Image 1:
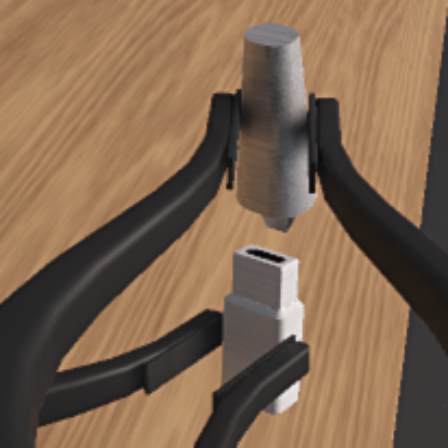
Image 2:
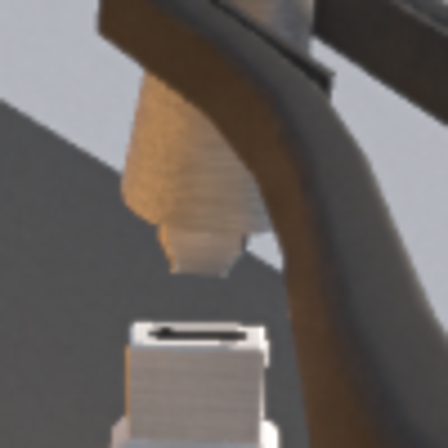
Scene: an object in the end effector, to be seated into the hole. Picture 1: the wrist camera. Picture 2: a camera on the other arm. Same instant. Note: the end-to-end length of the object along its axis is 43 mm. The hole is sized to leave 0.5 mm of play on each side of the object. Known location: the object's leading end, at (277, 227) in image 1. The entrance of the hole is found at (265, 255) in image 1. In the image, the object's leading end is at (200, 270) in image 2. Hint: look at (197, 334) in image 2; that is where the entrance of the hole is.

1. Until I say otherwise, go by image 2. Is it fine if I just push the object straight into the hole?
No. Swing the object's rear end 5° left and 15° to the far side, pivoting on its leading end. Twist it 4° clockwise, as seen from its rear end. Shift the object 0.0035 m to the near side. Then slide it straight in.
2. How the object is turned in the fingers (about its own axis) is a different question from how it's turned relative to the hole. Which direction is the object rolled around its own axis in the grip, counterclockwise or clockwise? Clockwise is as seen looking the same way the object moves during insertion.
Clockwise
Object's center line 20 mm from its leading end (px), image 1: (274, 142)
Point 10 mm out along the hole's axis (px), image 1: (267, 208)
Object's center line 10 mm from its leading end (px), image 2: (213, 170)
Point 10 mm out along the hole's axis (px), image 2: (200, 224)
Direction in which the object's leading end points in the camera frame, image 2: [-0.09, 0.75, 0.65]
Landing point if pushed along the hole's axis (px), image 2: (198, 321)
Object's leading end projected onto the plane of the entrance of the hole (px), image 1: (275, 250)
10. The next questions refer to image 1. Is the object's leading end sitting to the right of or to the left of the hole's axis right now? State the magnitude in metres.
0.0020 m right
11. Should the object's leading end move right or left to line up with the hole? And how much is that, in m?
0.0020 m left
